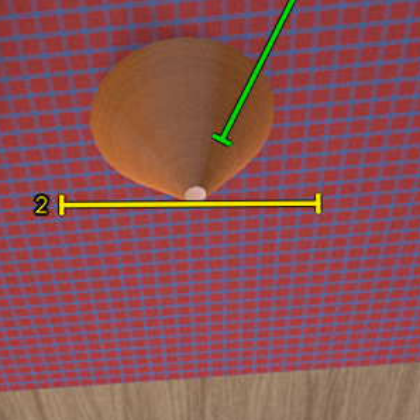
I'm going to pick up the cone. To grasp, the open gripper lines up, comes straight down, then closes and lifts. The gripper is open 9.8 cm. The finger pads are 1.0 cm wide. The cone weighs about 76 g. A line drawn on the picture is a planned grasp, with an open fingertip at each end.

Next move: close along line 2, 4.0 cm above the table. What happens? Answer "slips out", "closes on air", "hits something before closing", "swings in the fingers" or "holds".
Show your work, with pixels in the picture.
Open fingertips: [61, 205] and [318, 203]
Way in: clear.
The fingers overlap it by 0.4 cm from their tips.
They meet a corner or a slope.
That's too steep for friction to hold.
Answer: slips out
